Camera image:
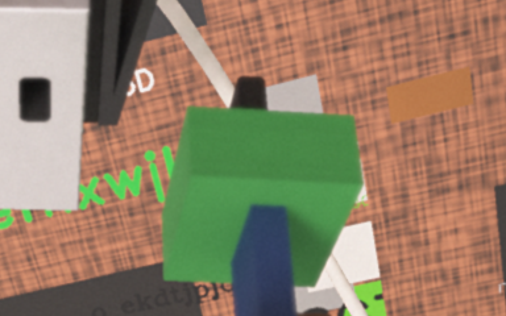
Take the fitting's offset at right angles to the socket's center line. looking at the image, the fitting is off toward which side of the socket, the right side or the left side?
the right side
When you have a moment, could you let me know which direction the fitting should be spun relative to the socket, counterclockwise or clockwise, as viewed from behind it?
Counterclockwise
